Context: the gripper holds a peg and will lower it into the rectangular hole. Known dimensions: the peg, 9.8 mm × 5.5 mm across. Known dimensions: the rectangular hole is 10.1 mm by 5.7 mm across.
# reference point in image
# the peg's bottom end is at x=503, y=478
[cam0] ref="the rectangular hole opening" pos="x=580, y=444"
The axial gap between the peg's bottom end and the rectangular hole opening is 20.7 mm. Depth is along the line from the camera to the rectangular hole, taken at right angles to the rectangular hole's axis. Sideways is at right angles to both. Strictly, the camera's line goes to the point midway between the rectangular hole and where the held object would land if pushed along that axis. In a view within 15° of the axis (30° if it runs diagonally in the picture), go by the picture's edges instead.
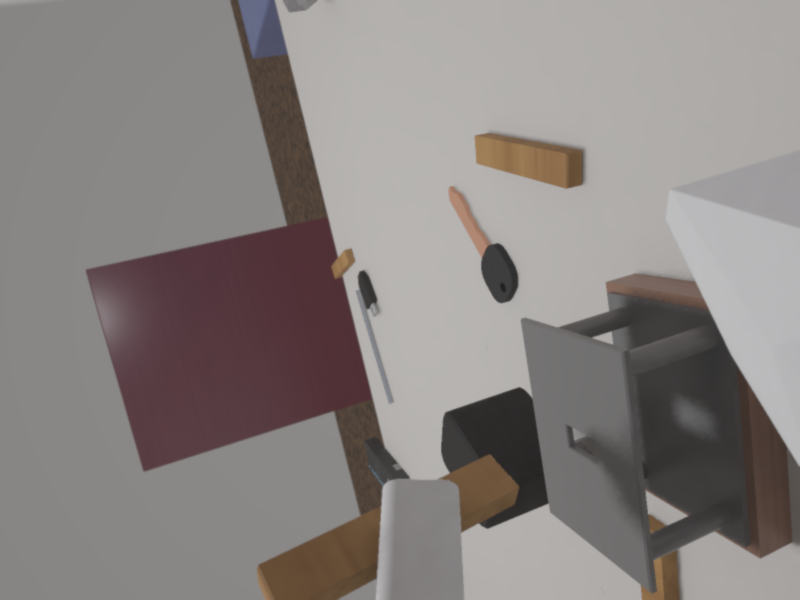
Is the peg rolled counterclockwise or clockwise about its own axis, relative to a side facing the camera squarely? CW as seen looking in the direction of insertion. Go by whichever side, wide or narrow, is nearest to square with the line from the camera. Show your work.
Across its leading end, its midline runs from x=490, y=463 to x=517, y=493
Square to the camera, that would run from x=493, y=458 to x=513, y=497
So it's rolled about 29° counterclockwise
So: Counterclockwise
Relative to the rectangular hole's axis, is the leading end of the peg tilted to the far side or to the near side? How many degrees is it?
9° to the far side
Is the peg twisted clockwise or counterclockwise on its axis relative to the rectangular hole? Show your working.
Across its leading end, its midline runs from x=490, y=463 to x=517, y=493
Matched to the rectangular hole, that would run from x=490, y=471 to x=517, y=485
So it's rolled about 27° clockwise
So: Clockwise
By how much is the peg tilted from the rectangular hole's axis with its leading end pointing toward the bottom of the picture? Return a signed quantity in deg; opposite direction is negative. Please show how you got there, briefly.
Leading end at x=503, y=478
50 mm back along its center line: x=282, y=590
If it were straight, that would be at x=271, y=568
The difference has a component of 23.7 px toward the bottom of the picture
At about 5.9 px/mm, that's 23.7 / 5.9 = 4.0 mm
Its tail end leans asin(4.0 / 50) = 5° that way, so its leading end points toward the top of the picture
So: -5
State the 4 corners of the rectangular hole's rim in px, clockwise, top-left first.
x=565, y=425, x=593, y=440, x=596, y=464, x=569, y=447
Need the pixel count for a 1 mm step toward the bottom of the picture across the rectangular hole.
4.7
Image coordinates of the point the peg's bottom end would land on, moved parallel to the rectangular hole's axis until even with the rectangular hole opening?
x=584, y=446
